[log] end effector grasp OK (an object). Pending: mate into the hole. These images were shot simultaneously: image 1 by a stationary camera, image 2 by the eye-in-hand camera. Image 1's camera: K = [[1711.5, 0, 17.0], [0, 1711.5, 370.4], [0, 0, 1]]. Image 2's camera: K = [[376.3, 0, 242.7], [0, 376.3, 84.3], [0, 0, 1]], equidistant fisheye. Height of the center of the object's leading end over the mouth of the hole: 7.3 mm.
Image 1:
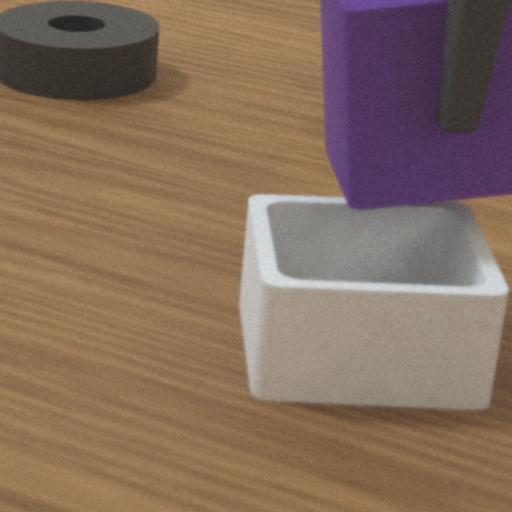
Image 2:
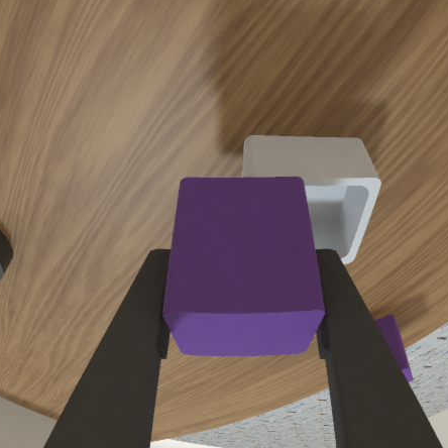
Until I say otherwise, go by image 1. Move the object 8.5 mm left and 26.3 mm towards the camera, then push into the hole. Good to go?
Not yet. Swing the object's tail end 7 deg right and 3 deg away from the camera, pivoting on its leading end. Turn it 3 deg clockwise, as seen from its tail end. Then make that move, and guide it straight in.
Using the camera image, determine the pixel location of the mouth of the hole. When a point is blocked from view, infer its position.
(371, 241)
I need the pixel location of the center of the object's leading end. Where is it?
(422, 168)
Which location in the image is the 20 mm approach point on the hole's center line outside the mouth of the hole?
(383, 149)
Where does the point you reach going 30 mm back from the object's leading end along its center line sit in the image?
(422, 34)
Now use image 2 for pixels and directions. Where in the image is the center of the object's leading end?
(241, 215)
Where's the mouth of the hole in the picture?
(306, 227)
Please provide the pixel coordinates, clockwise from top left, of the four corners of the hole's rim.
(254, 184), (371, 185), (346, 259), (247, 260)
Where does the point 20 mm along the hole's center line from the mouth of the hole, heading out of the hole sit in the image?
(313, 269)
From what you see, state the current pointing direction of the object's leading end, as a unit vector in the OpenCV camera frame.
[-0.01, -0.55, 0.84]
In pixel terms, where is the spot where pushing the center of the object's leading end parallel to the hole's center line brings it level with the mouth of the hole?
(242, 200)
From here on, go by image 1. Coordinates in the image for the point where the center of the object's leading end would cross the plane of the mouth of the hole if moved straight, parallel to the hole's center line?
(418, 199)
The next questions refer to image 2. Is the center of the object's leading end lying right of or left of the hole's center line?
left
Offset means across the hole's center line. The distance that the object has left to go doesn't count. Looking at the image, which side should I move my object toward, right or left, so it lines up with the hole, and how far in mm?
Right, 21.8 mm
